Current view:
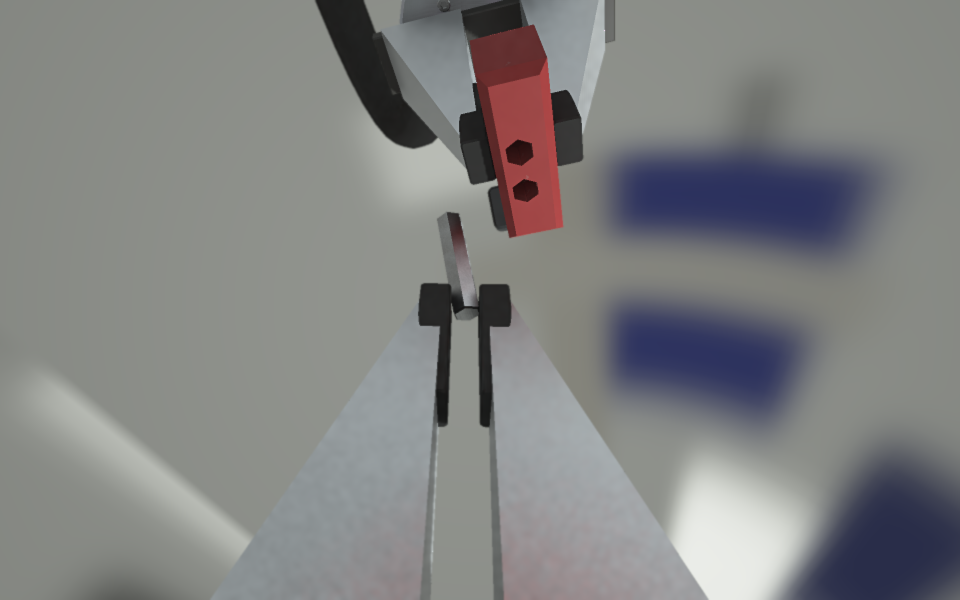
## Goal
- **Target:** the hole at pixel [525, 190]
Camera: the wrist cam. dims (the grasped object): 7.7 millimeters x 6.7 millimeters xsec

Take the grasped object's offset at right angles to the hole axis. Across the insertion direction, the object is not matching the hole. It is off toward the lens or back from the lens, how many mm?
Back from the lens, 5.7 mm.
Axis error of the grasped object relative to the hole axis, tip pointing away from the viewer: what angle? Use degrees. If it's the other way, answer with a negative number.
-10
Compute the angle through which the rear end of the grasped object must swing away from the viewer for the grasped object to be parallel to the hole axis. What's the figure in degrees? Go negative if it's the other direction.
-10
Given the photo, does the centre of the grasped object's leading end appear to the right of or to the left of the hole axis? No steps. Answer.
left
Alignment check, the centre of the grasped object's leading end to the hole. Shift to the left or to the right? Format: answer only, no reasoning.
right
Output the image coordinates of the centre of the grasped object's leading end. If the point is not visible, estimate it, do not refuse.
(449, 219)
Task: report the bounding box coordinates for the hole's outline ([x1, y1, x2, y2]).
[512, 179, 538, 201]
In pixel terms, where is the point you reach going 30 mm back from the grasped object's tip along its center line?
(465, 304)
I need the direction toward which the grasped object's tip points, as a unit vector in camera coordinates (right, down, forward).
[-0.18, -0.84, 0.51]
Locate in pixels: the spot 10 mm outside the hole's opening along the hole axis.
(530, 212)
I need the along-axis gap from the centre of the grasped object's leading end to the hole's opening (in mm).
0.7 mm
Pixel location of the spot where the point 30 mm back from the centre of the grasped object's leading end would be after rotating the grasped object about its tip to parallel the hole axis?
(452, 293)
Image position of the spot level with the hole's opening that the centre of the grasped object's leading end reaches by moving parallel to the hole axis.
(449, 217)
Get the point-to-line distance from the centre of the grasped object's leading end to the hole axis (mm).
23.9 mm
